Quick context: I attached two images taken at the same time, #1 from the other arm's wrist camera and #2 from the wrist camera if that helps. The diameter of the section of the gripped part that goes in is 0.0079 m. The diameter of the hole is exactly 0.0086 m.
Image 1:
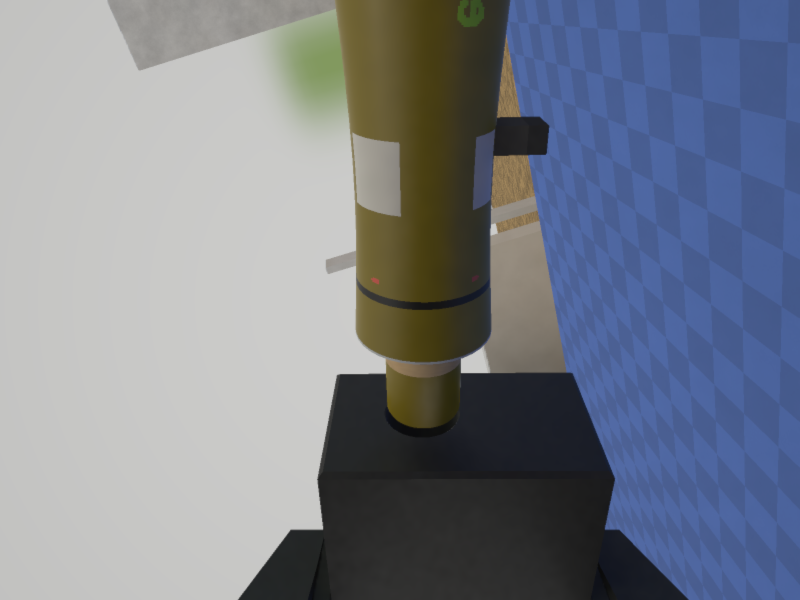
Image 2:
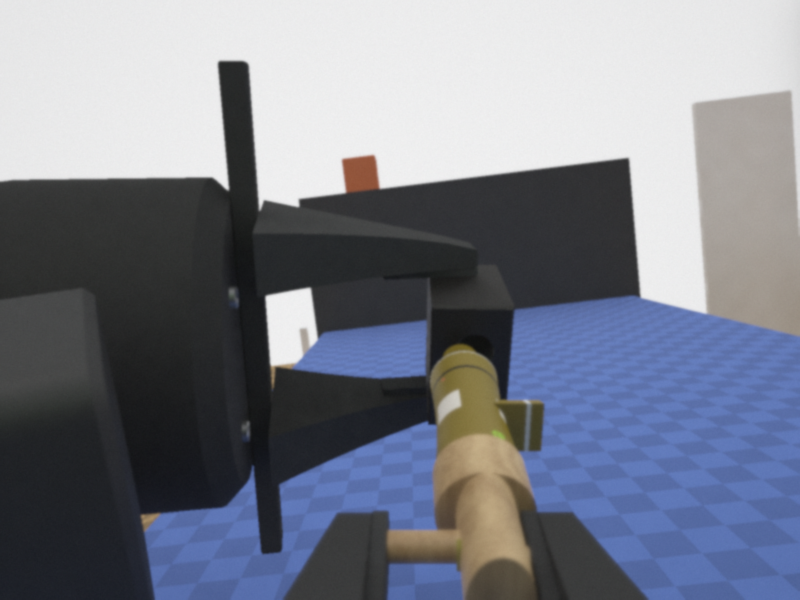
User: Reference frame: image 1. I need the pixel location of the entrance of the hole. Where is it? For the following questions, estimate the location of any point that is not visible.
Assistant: [422, 412]
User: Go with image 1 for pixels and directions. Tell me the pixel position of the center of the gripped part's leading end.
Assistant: [423, 405]
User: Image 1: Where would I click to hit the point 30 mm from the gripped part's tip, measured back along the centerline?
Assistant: [422, 126]
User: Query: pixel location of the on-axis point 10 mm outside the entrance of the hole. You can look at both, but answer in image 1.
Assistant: [421, 340]
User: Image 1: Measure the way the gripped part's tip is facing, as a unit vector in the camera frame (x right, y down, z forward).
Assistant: [0.02, 0.88, 0.48]
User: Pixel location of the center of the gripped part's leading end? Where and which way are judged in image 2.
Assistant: [459, 359]
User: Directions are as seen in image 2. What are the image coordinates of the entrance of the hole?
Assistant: [474, 352]
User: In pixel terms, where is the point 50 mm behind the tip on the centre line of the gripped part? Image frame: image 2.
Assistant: [485, 513]
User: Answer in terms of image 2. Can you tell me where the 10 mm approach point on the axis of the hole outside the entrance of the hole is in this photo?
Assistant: [479, 372]
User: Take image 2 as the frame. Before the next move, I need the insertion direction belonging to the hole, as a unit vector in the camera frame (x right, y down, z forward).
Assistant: [0.02, -0.34, 0.94]
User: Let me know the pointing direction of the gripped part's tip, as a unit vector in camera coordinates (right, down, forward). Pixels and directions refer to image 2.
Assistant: [0.02, -0.34, 0.94]
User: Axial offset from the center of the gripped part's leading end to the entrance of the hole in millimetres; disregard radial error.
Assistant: 3.9 mm
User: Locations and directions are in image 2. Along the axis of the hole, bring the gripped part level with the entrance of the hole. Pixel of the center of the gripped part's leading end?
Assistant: [458, 352]
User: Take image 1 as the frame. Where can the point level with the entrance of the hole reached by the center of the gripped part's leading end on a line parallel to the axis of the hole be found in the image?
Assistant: [423, 432]
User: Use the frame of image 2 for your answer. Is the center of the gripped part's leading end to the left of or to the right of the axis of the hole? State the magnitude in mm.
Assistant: left, 3.5 mm
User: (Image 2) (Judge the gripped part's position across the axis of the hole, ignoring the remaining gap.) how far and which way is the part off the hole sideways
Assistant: 3.5 mm left
